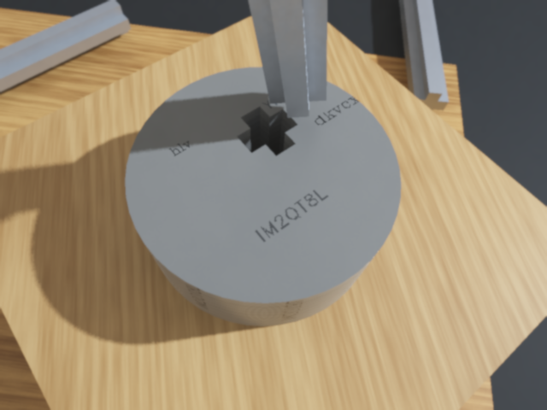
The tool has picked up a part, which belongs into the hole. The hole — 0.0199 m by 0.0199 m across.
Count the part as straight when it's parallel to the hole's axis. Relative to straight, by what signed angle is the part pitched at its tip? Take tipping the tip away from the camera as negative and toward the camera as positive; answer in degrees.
-7°

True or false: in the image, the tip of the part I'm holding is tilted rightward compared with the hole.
True

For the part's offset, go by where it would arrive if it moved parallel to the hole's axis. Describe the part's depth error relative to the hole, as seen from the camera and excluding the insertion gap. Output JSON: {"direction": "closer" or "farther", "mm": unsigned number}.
{"direction": "farther", "mm": 9.6}

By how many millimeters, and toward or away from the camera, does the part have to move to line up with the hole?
9.6 mm toward the camera.

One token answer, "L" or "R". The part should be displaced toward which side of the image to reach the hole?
L

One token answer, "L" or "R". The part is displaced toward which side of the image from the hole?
R
